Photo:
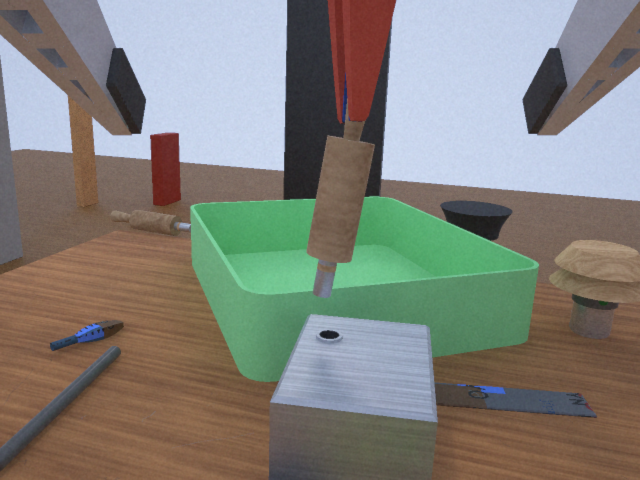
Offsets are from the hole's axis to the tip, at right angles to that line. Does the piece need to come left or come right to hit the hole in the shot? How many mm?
Right, 3.8 mm

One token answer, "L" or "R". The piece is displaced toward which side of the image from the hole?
L

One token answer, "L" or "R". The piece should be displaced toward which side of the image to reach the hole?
R

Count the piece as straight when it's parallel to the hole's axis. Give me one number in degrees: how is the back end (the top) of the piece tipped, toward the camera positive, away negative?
-4°

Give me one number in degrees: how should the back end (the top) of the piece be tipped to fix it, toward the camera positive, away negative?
+4°

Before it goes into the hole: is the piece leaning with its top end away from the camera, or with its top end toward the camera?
away

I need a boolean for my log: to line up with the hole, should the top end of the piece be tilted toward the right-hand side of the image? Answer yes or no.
no

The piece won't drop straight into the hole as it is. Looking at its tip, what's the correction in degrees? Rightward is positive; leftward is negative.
+8°

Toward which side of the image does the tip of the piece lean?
Left

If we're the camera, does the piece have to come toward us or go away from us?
toward us

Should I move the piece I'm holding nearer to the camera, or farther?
I should move it nearer.

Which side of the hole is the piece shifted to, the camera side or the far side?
The far side, 2.9 mm.
